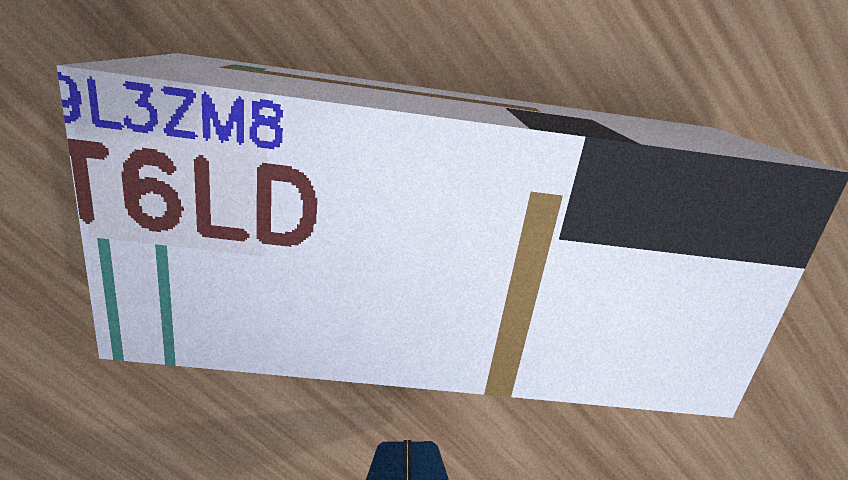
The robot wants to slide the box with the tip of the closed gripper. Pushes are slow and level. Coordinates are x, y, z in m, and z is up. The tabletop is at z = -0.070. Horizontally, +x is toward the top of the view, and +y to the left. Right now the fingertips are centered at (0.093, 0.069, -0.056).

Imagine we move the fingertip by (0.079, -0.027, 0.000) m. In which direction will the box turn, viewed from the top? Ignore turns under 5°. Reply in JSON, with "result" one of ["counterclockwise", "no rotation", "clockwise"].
{"result": "counterclockwise"}

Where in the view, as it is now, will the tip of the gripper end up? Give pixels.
(555, 105)

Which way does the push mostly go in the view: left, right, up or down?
up

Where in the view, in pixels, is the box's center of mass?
(444, 228)
